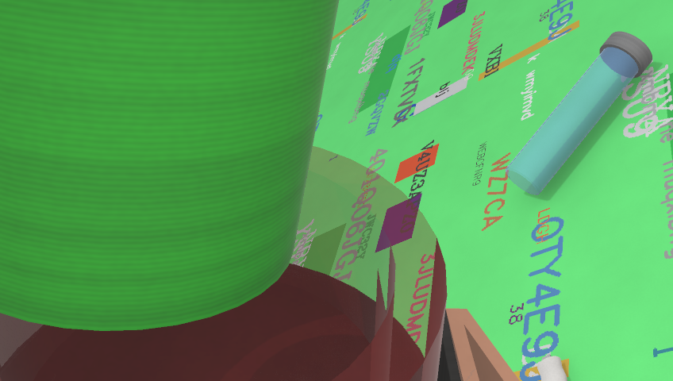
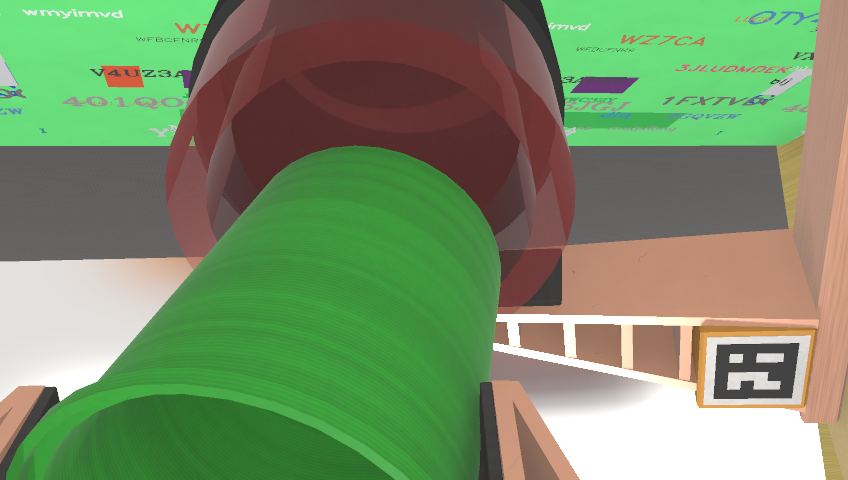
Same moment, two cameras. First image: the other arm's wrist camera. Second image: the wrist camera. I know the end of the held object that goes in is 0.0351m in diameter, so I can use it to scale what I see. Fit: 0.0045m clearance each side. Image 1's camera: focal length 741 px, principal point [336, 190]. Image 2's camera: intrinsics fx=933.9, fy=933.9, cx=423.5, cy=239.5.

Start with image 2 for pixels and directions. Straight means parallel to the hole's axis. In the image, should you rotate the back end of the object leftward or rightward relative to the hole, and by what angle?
Rightward, 11°
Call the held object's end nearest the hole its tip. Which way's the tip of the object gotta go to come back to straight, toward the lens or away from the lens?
Toward
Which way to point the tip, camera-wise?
Toward the camera.
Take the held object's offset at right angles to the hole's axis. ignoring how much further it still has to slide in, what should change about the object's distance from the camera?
make it closer
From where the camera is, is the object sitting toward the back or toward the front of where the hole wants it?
back
